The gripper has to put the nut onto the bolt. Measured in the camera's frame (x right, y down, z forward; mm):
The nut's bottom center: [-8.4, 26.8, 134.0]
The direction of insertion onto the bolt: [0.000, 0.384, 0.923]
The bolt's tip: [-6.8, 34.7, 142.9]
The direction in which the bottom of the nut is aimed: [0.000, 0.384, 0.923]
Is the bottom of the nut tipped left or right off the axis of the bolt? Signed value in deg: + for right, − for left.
0

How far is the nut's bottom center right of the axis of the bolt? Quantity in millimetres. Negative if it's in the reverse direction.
-2

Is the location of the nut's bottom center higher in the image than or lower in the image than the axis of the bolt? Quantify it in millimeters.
4 mm higher

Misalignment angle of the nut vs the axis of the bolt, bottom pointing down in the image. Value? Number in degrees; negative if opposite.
0
